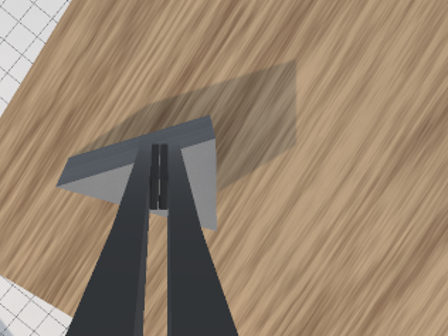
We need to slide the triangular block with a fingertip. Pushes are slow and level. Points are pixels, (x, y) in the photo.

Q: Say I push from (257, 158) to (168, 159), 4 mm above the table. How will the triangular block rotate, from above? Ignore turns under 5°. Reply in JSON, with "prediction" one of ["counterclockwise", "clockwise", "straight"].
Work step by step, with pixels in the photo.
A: In the photo, it goes mostly left.
The center of mass is at (162, 170). Projected to the push's height, it's at (163, 159).
The push's line passes through the center of mass.
Pushing left, through the center of mass, slides it with almost no turn.
Answer: {"prediction": "straight"}
